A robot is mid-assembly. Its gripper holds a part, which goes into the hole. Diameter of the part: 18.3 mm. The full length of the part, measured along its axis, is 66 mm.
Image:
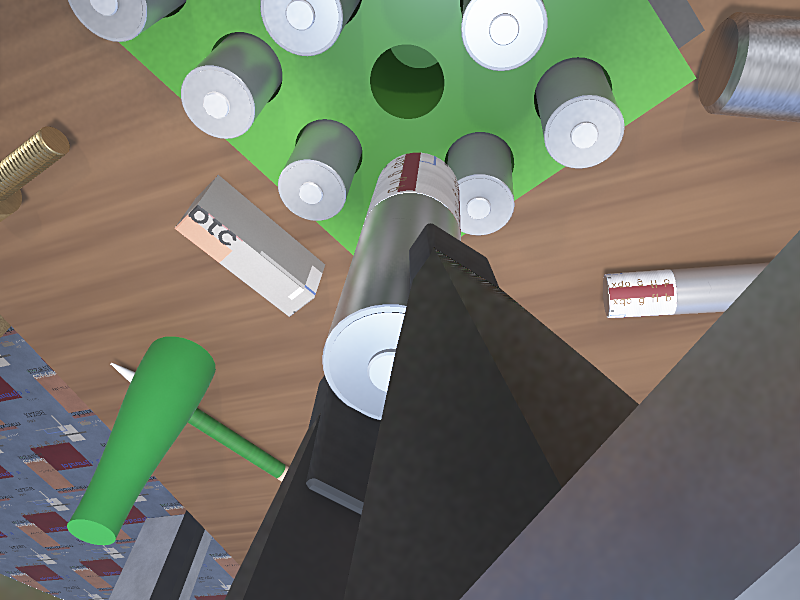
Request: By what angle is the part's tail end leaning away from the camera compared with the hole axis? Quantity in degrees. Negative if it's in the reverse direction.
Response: -10
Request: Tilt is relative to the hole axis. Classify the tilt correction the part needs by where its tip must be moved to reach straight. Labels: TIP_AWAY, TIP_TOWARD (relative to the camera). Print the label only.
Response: TIP_TOWARD
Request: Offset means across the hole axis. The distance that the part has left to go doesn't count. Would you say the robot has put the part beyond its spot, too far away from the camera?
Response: Yes
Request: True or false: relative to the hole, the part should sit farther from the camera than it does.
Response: False
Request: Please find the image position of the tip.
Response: (417, 193)
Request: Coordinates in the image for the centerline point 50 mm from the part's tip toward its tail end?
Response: (401, 308)
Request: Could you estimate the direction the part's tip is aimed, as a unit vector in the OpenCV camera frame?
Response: [0.07, -0.49, 0.87]
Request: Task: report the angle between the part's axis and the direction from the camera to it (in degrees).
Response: 20°
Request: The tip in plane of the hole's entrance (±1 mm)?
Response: No
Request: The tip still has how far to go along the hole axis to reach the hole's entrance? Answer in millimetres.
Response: 45 mm
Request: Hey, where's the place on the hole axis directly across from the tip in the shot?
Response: (387, 160)
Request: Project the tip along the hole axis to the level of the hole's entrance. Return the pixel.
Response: (430, 111)
